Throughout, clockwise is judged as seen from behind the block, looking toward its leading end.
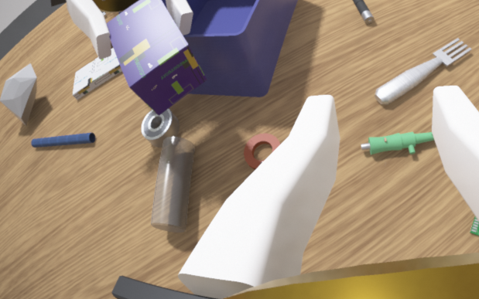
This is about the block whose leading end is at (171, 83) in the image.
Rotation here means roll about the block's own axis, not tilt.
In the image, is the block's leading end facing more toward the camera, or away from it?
Toward

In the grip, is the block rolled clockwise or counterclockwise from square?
Clockwise
